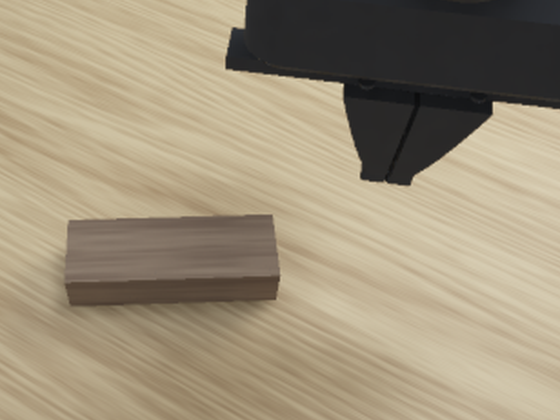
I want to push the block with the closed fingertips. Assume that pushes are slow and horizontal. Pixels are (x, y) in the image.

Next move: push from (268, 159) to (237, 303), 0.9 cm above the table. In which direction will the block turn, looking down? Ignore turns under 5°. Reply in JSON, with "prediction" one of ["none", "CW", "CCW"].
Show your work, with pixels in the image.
In the image, it goes mostly down.
The center of mass is at (172, 260).
The push's line passes right of the center of mass.
Pushing down, right of the center of mass, turns it clockwise.
Answer: {"prediction": "CW"}
